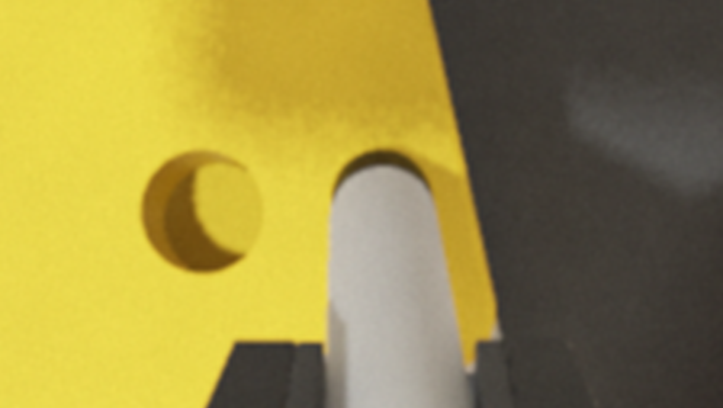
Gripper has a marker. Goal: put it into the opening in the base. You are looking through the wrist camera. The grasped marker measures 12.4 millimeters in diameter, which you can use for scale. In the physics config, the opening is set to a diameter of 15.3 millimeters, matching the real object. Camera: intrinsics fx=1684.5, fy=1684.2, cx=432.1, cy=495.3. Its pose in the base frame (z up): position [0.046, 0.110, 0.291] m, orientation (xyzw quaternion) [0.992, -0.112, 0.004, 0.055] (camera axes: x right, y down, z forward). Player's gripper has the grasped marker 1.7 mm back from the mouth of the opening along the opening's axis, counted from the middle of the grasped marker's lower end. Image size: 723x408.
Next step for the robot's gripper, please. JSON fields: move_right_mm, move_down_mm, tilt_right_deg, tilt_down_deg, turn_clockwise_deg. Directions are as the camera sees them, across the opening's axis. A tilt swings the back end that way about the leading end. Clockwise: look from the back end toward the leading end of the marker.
{"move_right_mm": -22.1, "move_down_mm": 1.7, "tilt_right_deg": -2, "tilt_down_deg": -18, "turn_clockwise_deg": 0}
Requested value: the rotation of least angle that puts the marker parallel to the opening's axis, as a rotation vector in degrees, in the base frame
[-18, 2, 0]
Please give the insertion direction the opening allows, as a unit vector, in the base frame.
[0.00, 0.00, -1.00]
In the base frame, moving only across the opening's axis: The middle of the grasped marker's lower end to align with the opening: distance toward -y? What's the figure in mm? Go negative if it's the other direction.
-3.2
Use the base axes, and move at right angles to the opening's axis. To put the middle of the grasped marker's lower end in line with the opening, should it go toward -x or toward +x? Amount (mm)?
-x, 21.9 mm
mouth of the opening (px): (201, 212)
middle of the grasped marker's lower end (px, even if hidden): (381, 197)
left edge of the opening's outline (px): (139, 212)
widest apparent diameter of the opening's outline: 126 px
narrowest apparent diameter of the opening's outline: 123 px
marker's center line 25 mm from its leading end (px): (385, 253)
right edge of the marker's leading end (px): (423, 196)
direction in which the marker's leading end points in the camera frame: [-0.05, -0.41, 0.91]
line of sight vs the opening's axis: 7 deg
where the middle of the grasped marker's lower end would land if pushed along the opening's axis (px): (381, 198)
